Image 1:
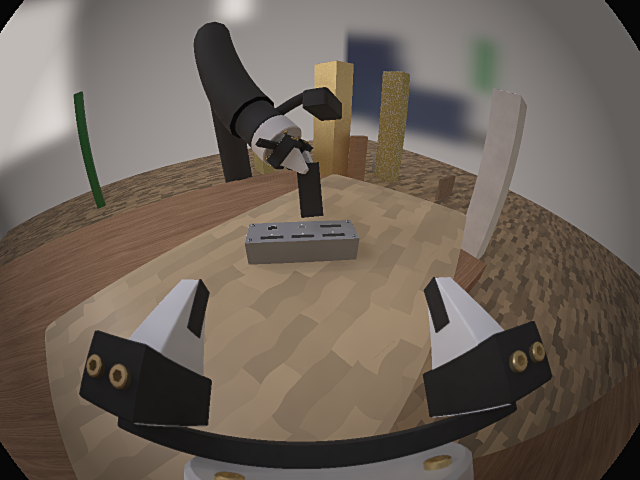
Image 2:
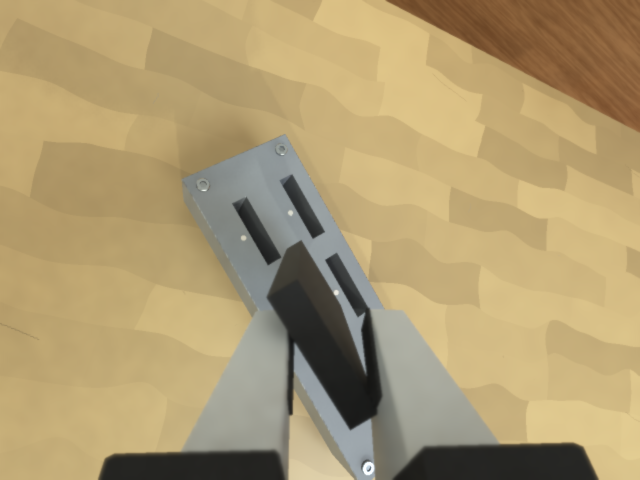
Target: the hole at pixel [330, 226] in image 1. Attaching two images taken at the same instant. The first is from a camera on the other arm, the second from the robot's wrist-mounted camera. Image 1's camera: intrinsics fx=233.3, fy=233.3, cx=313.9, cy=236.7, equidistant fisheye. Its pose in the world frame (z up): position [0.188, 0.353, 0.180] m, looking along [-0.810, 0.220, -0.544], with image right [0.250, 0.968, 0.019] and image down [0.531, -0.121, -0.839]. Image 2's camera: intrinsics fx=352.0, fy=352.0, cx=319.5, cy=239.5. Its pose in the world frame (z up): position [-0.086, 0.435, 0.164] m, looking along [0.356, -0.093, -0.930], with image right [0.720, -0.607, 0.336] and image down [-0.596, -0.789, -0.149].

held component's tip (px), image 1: (312, 216)
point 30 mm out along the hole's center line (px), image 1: (332, 204)
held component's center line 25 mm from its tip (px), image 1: (310, 195)
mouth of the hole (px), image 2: (257, 230)
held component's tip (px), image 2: (314, 277)
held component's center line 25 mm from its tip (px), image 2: (316, 295)
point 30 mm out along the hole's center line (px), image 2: (273, 213)
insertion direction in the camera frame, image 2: [-0.34, 0.15, 0.93]
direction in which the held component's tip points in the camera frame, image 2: [-0.04, -0.10, 0.99]
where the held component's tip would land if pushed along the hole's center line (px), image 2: (300, 279)
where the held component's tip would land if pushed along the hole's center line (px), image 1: (311, 228)
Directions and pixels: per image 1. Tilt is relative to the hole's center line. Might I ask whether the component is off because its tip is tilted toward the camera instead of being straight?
Yes
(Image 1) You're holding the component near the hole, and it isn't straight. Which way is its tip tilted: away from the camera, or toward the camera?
toward
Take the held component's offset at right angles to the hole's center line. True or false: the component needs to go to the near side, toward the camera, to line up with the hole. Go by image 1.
False
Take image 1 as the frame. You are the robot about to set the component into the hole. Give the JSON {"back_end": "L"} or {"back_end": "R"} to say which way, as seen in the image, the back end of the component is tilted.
{"back_end": "L"}
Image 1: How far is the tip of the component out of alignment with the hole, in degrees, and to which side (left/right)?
7 degrees, right
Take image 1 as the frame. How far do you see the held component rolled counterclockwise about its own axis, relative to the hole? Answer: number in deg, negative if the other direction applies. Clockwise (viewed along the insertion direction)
2
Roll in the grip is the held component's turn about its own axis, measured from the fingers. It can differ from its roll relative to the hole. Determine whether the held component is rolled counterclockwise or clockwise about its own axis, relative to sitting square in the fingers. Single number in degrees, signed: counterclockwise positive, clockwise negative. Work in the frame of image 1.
31
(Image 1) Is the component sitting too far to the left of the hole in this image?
Yes
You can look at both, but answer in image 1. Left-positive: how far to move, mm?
-23.4 mm
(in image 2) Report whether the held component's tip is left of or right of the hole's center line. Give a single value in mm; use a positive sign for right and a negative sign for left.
17.3
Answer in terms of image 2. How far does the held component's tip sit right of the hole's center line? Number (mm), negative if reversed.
17.3
